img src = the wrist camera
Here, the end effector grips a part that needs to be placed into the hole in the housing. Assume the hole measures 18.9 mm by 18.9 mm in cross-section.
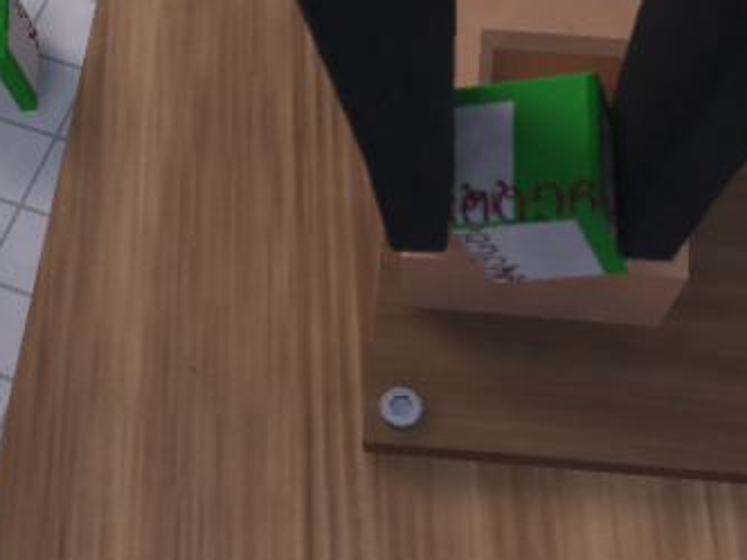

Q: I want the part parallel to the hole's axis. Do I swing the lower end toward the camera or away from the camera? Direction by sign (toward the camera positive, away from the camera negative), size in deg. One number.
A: 5

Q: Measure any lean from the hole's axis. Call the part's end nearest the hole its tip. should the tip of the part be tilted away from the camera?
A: no

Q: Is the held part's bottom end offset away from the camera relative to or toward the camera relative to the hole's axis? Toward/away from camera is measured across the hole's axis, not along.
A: toward

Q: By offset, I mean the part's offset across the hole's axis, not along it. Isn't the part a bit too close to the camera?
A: Yes

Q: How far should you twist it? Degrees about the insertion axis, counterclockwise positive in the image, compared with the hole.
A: -3

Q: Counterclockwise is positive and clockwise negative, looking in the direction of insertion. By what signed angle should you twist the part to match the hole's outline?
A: -3°

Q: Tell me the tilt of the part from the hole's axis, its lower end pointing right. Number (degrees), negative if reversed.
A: 17

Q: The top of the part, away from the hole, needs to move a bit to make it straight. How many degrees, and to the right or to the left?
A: 17° to the right
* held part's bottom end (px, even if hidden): (561, 216)
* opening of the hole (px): (557, 104)
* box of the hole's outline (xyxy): [486, 41, 626, 170]
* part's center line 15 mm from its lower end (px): (533, 167)
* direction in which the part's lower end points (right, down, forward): [0.31, 0.38, 0.87]
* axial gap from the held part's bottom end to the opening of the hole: 15.0 mm
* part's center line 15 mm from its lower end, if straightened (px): (576, 164)
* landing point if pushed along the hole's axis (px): (548, 259)
